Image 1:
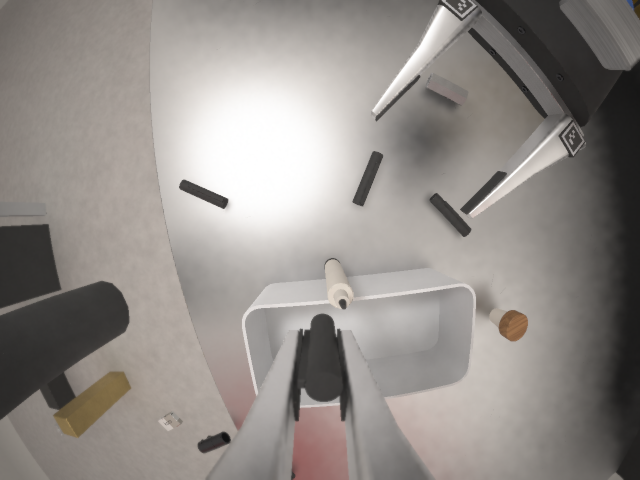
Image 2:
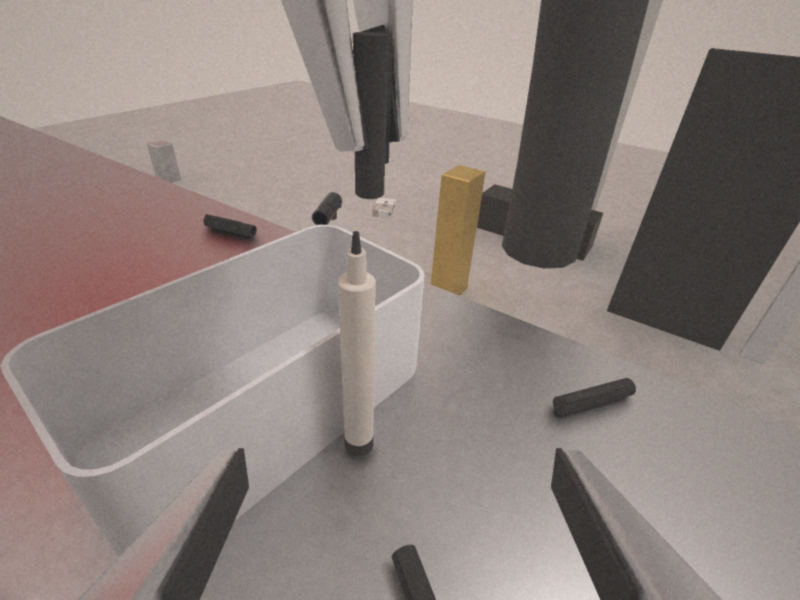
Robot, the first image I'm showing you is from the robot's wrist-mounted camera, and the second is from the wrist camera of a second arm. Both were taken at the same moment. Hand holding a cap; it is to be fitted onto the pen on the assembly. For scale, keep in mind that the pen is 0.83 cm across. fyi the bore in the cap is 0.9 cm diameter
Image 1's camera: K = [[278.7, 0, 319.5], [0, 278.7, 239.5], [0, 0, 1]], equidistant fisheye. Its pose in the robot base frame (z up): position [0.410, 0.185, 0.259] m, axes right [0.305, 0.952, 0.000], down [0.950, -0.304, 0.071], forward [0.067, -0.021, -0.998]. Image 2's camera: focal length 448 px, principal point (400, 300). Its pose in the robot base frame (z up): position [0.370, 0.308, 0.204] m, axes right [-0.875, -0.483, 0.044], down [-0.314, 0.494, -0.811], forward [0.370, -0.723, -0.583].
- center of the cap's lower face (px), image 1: (322, 324)
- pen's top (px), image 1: (343, 307)
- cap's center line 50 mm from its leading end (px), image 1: (323, 383)
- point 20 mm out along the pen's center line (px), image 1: (347, 321)
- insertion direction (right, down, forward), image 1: [0.00, -0.07, 1.00]
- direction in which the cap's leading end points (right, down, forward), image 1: [0.00, -0.07, 1.00]
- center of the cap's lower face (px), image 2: (369, 193)
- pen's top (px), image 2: (355, 232)
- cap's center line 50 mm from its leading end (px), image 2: (370, 41)
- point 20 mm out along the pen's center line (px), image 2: (355, 180)
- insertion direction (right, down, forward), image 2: [-0.04, 0.81, 0.58]
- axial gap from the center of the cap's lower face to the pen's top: 11 mm
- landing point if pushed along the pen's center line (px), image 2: (369, 220)
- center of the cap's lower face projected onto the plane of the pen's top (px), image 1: (322, 316)
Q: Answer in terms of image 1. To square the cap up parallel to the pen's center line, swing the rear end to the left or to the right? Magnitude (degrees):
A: 0 deg
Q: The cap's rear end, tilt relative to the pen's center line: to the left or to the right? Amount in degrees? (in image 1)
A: 0 deg
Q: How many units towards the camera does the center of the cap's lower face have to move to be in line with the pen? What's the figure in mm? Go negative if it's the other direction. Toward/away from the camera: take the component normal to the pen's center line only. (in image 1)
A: +3
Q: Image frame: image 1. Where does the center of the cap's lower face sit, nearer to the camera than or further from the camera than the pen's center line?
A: further
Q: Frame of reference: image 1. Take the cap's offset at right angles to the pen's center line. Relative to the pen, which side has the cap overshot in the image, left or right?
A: Left
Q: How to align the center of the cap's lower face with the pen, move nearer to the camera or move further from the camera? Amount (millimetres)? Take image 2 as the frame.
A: nearer, 11 mm
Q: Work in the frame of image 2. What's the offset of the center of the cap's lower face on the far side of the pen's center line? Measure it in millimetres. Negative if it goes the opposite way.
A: +11
